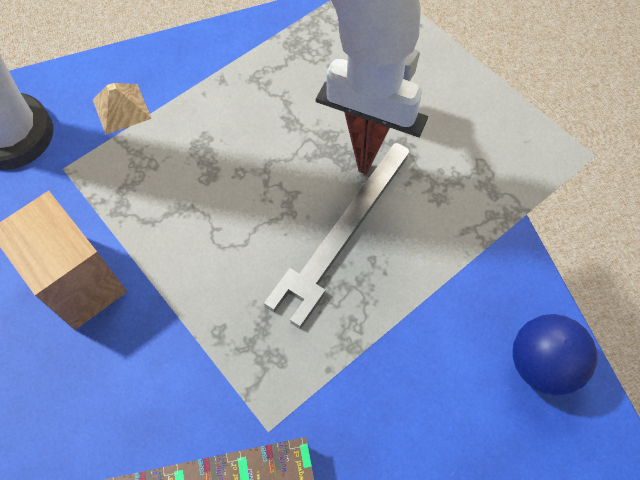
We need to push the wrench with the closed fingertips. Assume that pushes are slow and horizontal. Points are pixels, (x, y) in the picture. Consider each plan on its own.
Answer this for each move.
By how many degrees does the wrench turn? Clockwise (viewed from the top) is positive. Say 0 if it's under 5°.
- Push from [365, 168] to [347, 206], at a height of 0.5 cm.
0
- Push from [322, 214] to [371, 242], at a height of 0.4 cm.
22
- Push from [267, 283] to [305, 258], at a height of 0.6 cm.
0
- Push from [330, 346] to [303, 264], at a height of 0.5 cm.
15
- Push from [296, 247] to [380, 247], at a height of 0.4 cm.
-23
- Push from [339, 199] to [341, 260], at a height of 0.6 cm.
0
